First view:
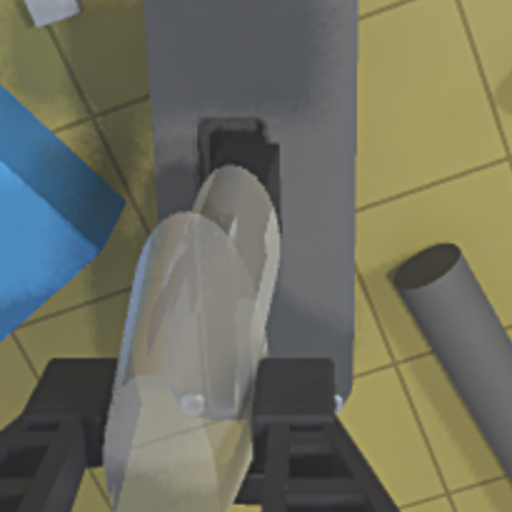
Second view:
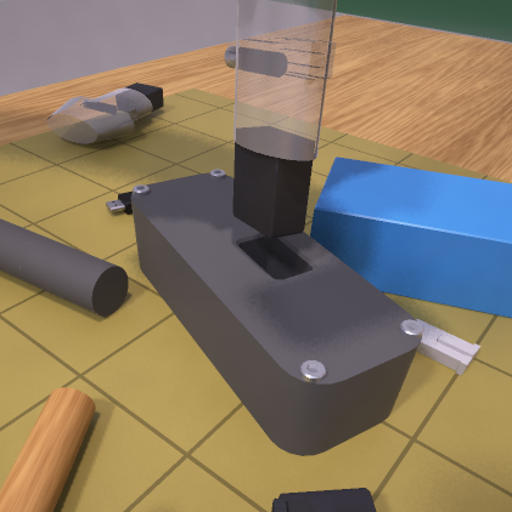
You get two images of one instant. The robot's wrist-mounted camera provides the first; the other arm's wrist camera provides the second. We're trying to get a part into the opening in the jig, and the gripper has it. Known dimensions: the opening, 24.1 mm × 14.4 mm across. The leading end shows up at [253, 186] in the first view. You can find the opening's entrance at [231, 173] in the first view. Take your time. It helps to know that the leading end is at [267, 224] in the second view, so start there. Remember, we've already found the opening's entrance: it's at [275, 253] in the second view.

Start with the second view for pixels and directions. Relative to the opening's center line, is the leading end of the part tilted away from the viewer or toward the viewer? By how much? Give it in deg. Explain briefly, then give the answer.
If it were straight, the part would be seen about 62° from end-on
It's seen about 70° from end-on
Its rear end leans 70 - 62 = 8° away from the viewer, so its leading end points toward the viewer
So: 8 degrees toward
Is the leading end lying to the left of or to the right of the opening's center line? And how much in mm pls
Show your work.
Leading end at [267, 224], opening at [275, 253]
Gap along the axis ≈ 12.8 mm
Pushed straight in, it lands at [263, 261]
Its miss has a component of 10.4 px to the left
Scale that way ≈ 3.17 px/mm
Offset = 10.4 / 3.17 = 3.3 mm
So: 3.3 mm left
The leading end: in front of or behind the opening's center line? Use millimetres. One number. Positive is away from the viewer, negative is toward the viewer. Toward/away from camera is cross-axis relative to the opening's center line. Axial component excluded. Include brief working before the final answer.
The second view: leading end at [267, 224], opening at [275, 253]
The first view: leading end at [253, 186], opening at [231, 173]
Let g be the gap along the axis, d the offset away from the second view's camera, and s the offset to the right in the second view
s ≈ -3.3 mm
In the second view it looks 8.2 mm out along the axis: 0.85 g + 0.52 d + 0.01 s = 8.2
In the first view it looks 1.4 mm out along the axis: 0.37 g + 0.87 d - 0.33 s = 1.4
Solving: g = 12.8 mm, d = -5.1 mm
So: -5.1
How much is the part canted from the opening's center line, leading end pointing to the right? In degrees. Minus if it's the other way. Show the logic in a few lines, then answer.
Leading end at [267, 224]
30 mm back along its center line: [275, 109]
If it were straight, that would be at [276, 114]
The difference has a component of 1.3 px to the left
At about 3.96 px/mm, that's 1.3 / 3.96 = 0.3 mm
Its rear end leans asin(0.3 / 30) = 1° that way, so its leading end points to the right
So: 1
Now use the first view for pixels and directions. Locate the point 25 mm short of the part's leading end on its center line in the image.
[232, 253]
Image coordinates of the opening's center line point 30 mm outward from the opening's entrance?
[216, 230]
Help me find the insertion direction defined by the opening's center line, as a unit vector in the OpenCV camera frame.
[0.00, -0.34, 0.94]
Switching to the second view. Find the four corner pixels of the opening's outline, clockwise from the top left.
[236, 241], [273, 231], [315, 266], [277, 279]
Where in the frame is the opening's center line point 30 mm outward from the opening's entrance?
[284, 159]
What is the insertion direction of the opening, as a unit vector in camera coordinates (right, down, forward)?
[-0.04, 0.71, 0.71]
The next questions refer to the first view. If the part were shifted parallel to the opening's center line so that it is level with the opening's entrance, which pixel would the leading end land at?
[257, 164]
